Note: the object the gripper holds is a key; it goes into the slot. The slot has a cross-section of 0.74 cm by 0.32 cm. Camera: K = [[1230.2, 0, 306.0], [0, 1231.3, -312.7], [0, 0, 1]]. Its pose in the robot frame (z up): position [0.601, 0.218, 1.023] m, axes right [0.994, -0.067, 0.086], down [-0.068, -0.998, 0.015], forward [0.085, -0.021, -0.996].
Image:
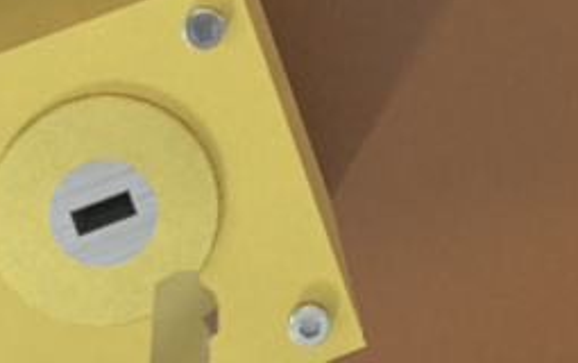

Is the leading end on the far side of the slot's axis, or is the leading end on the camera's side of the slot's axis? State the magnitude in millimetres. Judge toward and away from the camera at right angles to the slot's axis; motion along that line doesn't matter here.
Far side, 0.8 mm
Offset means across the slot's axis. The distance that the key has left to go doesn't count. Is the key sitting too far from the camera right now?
Yes
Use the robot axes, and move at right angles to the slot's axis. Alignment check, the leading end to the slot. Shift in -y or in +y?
+y
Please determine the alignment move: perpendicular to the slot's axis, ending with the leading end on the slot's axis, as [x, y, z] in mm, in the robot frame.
[-9.8, 2.5, 0.0]
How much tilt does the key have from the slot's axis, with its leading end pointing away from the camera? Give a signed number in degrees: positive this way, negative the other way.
4
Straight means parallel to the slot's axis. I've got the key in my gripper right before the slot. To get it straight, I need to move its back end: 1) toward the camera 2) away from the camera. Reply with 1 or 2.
2
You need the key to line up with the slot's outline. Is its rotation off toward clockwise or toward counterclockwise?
It's off toward clockwise.
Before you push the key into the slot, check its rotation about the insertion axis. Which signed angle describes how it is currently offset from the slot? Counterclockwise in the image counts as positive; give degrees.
-20°
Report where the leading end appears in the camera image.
(186, 283)
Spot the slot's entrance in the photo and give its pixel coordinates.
(103, 213)
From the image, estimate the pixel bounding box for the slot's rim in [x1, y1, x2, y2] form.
[69, 189, 137, 237]
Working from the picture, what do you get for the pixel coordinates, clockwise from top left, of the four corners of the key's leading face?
(177, 270), (196, 270), (196, 295), (177, 296)
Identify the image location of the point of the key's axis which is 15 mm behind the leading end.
(186, 349)
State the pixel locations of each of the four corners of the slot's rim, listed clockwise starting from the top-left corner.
(69, 211), (128, 189), (137, 214), (78, 237)
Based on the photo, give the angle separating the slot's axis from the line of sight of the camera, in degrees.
24°
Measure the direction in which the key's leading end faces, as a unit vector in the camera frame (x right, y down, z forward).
[-0.10, 0.06, 0.99]
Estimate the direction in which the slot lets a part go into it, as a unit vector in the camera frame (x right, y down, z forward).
[-0.09, -0.01, 1.00]
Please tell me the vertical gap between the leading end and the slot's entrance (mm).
13.9 mm
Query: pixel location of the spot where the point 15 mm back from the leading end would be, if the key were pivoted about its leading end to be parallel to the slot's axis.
(185, 361)
